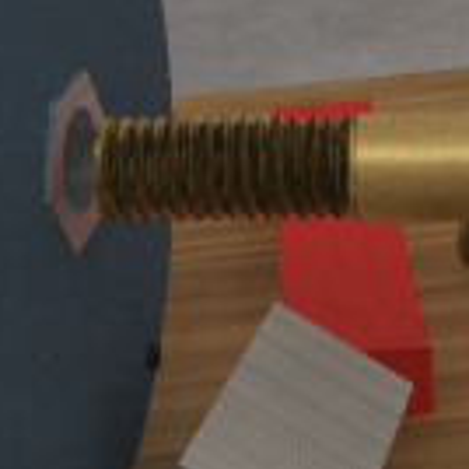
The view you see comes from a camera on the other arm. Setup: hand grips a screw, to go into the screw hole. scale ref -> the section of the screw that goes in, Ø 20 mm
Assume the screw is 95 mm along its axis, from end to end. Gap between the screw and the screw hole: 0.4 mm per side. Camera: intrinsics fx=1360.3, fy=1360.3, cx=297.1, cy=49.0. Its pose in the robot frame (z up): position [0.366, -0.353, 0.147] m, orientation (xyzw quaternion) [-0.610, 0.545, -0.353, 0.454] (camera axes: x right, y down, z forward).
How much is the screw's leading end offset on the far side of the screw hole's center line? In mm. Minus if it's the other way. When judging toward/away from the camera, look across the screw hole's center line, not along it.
-3

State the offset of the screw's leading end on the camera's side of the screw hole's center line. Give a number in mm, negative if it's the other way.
3

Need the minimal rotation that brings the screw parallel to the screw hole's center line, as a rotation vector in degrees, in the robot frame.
[0, 0, -2]

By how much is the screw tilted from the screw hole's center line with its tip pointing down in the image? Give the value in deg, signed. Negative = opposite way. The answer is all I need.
1

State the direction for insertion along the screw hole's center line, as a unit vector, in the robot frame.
[0.00, 1.00, 0.00]

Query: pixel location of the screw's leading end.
(105, 169)

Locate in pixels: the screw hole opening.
(81, 161)

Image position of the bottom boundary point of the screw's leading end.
(105, 218)

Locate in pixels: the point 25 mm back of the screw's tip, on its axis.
(238, 168)

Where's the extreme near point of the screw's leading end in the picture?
(92, 169)

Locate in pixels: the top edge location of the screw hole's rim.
(82, 106)

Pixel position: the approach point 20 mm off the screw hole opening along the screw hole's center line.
(184, 162)

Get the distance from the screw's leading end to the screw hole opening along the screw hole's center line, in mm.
6

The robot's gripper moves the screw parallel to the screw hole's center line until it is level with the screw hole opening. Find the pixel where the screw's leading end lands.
(76, 169)

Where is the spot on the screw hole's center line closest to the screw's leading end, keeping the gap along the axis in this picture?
(110, 161)
